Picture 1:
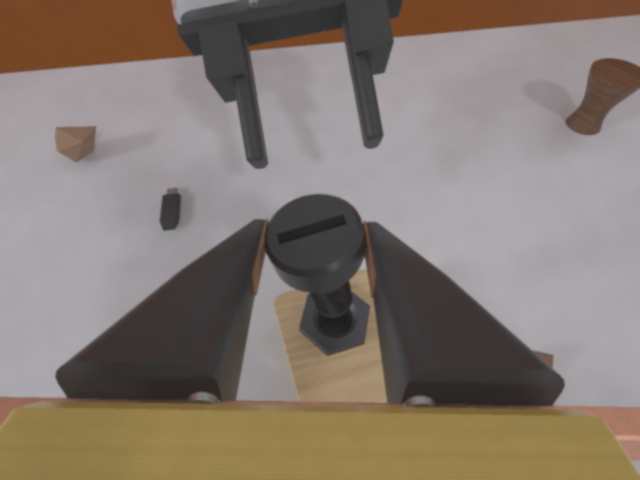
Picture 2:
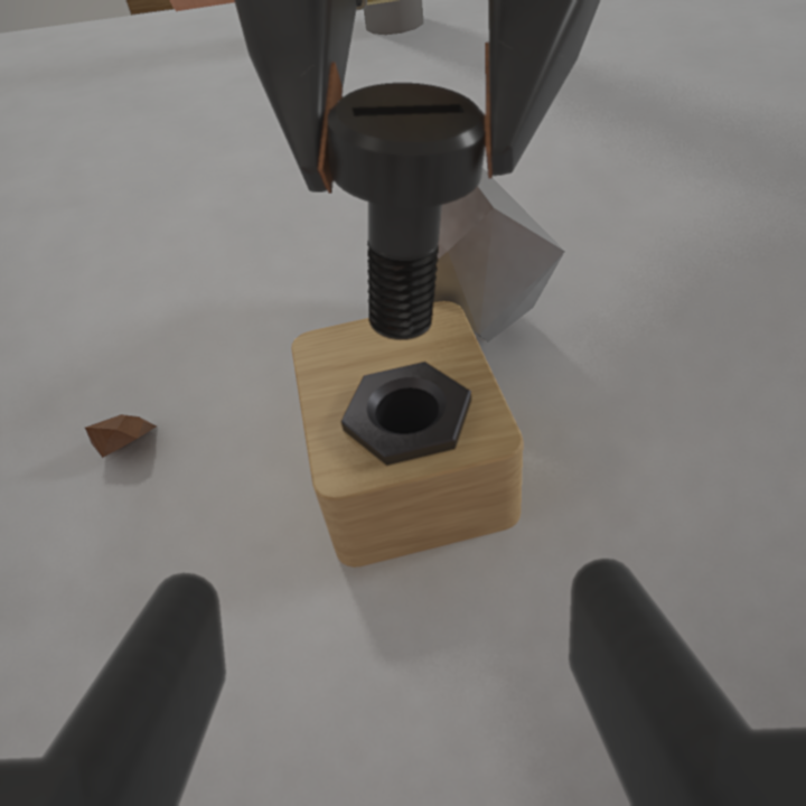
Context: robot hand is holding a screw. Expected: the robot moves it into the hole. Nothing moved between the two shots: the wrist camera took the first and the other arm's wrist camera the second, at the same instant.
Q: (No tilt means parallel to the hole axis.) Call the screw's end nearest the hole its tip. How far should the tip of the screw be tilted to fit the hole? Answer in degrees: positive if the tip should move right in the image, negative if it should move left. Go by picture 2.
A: +8°
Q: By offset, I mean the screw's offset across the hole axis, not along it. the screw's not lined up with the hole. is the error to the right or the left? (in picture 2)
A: to the right
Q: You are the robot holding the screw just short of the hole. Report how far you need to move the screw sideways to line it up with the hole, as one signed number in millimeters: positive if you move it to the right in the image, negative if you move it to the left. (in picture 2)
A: -1.6 mm
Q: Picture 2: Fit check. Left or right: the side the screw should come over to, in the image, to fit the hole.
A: Left
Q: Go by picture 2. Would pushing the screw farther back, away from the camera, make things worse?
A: Yes
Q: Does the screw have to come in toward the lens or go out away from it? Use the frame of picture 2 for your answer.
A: in
